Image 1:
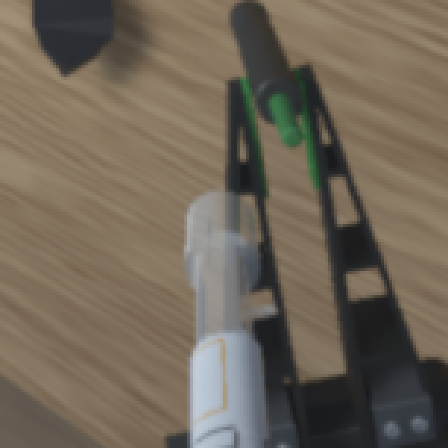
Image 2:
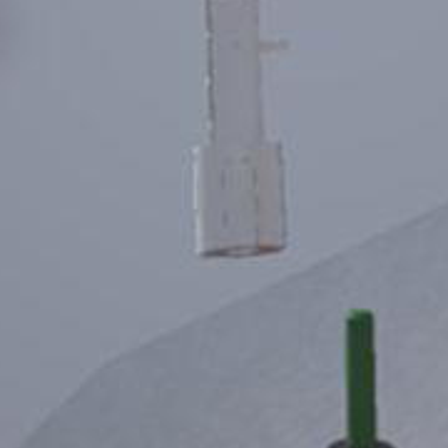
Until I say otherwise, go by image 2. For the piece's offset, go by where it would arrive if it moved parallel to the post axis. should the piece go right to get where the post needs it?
yes
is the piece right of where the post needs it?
no
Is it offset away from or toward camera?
Toward
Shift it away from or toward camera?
Away
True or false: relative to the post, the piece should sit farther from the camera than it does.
True
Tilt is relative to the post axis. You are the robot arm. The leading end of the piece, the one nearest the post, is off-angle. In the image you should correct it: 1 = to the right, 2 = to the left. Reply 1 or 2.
2
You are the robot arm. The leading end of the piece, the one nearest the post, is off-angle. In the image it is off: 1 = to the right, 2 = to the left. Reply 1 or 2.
1
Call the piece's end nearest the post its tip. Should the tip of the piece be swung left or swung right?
It should be swung left.
